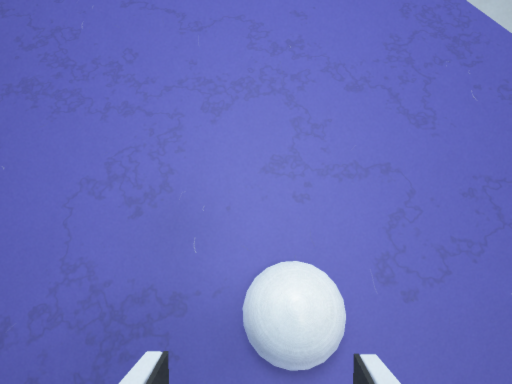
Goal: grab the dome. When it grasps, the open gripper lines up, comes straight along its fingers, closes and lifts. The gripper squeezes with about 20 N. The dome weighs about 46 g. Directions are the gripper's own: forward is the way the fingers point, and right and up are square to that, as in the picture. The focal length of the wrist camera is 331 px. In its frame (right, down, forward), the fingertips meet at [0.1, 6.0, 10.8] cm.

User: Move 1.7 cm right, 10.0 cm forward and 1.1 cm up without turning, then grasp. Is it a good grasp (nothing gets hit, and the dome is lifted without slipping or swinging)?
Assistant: No.

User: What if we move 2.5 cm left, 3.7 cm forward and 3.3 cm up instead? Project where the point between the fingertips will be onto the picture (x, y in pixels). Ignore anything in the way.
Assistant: [203, 249]

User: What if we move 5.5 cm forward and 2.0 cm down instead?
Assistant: [260, 347]

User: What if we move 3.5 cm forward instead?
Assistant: [260, 326]

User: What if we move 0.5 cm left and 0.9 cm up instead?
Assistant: [246, 349]

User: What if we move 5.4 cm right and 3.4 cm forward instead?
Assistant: [387, 329]

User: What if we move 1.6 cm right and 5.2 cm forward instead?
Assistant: [293, 310]

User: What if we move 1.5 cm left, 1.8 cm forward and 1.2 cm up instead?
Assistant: [221, 316]

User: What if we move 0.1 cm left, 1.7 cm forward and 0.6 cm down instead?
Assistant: [257, 362]
